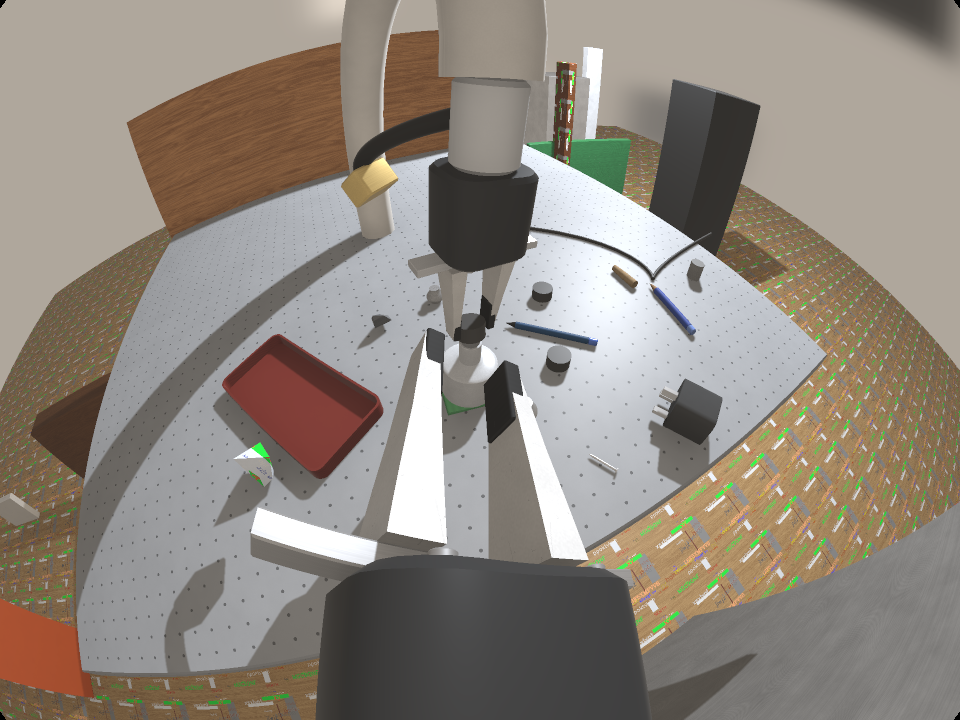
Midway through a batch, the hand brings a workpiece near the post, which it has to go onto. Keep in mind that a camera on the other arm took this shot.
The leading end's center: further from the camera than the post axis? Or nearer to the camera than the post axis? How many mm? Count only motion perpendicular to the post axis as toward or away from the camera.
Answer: nearer, 1.6 mm

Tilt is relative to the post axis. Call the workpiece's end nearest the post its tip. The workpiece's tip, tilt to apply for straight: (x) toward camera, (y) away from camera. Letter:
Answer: y

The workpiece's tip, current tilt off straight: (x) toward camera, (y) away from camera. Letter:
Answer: x

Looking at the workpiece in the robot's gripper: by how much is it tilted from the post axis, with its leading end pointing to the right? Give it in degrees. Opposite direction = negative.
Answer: 6

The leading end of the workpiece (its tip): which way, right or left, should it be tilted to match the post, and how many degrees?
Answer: Left, 6°

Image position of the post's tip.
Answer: x=470, y=341

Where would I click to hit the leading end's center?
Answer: x=470, y=335

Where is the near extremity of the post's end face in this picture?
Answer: x=470, y=349

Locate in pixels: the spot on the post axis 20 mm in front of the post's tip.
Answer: x=471, y=323

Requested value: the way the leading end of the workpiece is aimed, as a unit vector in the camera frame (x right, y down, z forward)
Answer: [0.04, 0.78, 0.62]

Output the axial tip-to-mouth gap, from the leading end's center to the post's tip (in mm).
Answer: 8.6 mm

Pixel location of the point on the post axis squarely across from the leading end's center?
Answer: x=470, y=334

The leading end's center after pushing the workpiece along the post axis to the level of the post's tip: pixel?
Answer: x=470, y=342

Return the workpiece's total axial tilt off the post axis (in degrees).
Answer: 10 deg
